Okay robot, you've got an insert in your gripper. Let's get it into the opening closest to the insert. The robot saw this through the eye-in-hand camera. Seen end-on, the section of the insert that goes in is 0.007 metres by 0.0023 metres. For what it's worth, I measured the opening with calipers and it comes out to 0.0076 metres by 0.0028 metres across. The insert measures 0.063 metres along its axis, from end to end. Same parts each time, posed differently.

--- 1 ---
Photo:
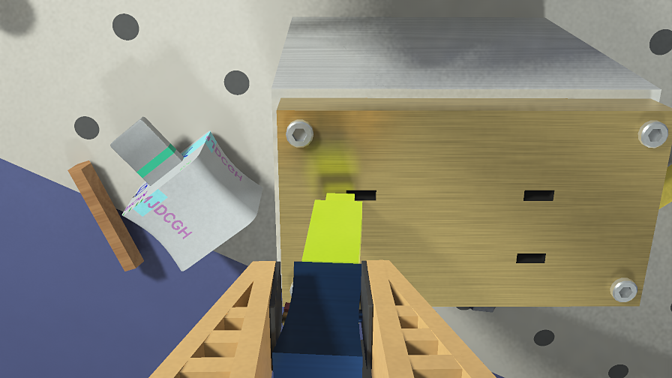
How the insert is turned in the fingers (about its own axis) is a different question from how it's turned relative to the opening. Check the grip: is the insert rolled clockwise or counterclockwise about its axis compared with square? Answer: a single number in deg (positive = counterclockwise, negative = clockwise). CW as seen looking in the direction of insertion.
0
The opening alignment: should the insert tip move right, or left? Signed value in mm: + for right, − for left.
5
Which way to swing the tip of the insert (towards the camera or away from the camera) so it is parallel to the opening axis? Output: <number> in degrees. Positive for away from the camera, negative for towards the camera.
5
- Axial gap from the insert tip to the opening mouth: 0 mm

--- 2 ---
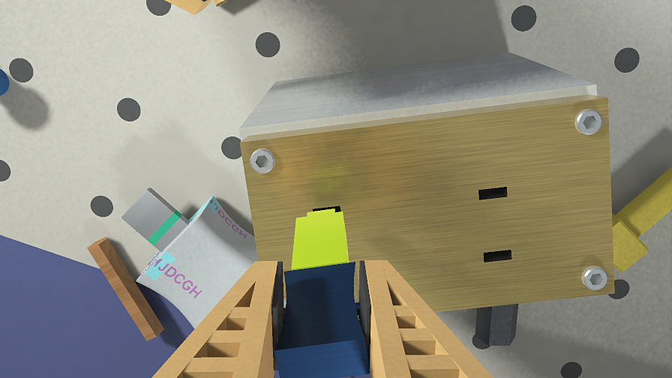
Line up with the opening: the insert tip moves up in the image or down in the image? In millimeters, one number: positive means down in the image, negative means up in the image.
2
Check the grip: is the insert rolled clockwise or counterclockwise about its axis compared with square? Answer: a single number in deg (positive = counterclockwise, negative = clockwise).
8
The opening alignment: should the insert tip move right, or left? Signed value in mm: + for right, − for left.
1
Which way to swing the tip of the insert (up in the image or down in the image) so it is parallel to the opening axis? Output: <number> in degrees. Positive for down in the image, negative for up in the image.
7
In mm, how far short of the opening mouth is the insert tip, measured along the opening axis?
Hard to tell from nearly end-on: probably 2 to 19 mm. A side view would settle it.

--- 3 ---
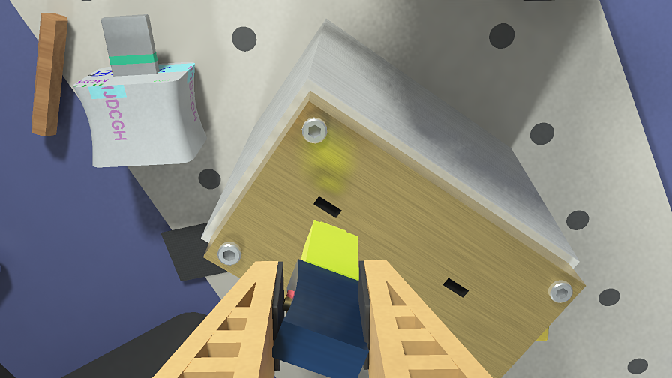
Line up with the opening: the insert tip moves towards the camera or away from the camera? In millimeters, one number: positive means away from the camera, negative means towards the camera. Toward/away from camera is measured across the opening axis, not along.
-1
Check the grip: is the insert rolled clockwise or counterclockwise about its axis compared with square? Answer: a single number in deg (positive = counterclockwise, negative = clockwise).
-21
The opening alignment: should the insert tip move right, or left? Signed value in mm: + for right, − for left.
-1
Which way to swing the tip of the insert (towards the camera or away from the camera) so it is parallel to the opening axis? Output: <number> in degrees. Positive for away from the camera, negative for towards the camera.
-6
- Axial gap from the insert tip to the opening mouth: 13 mm

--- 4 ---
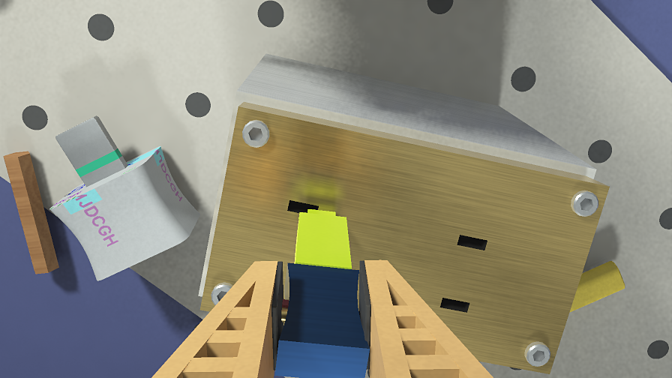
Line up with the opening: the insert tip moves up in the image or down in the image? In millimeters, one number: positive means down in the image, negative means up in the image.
-2
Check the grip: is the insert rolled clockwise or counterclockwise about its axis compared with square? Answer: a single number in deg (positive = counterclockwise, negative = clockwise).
-7
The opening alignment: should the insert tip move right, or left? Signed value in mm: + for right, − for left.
-5
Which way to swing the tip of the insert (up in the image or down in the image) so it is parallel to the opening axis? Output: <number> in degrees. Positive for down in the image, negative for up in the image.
7
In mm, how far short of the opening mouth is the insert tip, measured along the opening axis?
Hard to tell from nearly end-on: probably 0 to 8 mm. A side view would settle it.

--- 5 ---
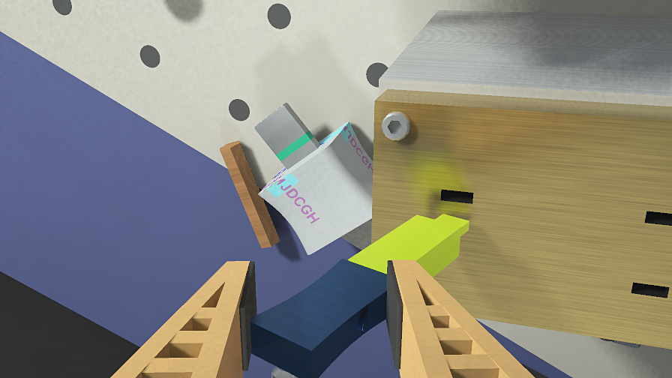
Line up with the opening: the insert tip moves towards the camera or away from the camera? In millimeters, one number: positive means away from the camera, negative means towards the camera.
-6
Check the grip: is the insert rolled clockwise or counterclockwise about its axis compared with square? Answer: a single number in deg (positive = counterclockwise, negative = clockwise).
1
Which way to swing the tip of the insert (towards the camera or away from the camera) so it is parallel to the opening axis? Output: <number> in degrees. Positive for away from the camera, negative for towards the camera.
6
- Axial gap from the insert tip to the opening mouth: 1 mm

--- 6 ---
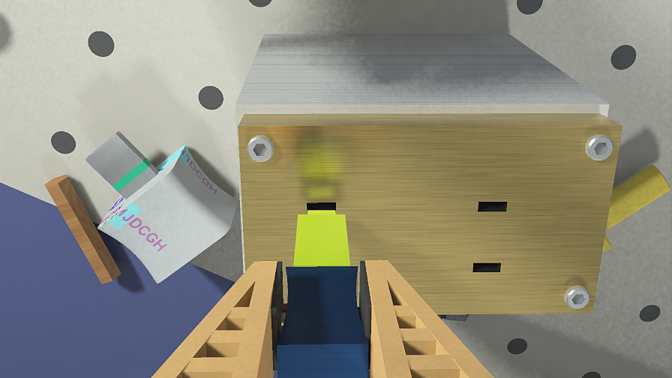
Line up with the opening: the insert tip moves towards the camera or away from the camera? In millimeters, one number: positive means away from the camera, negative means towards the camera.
0
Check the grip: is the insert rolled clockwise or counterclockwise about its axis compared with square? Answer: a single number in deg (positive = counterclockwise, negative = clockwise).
0
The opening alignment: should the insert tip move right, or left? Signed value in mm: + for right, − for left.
0
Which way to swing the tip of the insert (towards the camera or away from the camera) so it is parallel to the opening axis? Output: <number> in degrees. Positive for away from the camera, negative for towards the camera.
0
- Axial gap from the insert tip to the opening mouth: 5 mm

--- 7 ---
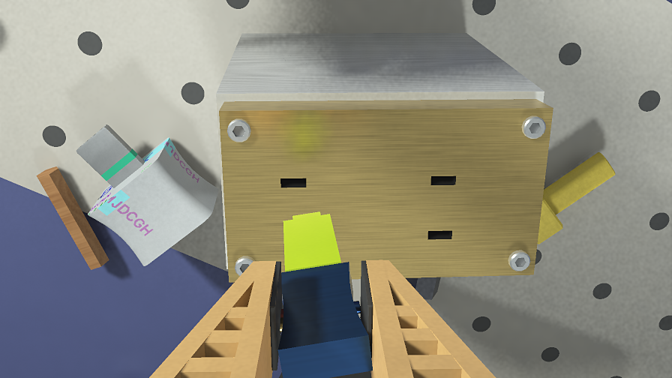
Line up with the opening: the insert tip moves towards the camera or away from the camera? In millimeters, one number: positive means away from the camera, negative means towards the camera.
0
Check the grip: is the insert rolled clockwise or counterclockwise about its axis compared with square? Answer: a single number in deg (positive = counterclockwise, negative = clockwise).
8
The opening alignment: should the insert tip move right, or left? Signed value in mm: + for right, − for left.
-4
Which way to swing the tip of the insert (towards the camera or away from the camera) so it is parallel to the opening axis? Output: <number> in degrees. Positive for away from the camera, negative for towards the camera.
-1
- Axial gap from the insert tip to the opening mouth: 28 mm
